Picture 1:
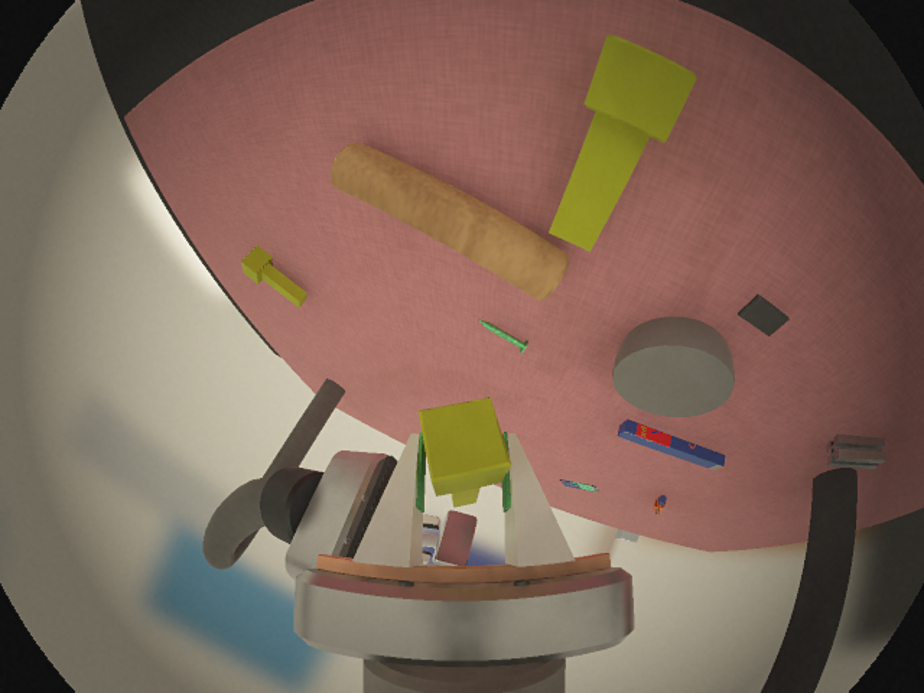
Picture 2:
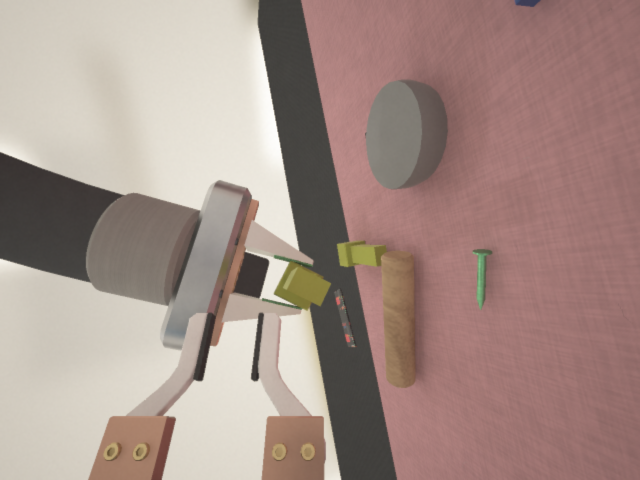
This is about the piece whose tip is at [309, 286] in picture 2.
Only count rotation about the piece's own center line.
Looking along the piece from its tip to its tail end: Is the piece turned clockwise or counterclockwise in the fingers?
clockwise

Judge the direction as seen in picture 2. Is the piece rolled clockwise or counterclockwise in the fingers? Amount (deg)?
clockwise, 12°

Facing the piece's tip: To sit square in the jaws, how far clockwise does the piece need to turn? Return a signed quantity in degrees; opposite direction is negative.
-12

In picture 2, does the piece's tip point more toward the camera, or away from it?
toward

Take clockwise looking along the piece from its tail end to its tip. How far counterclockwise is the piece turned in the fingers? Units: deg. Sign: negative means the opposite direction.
12
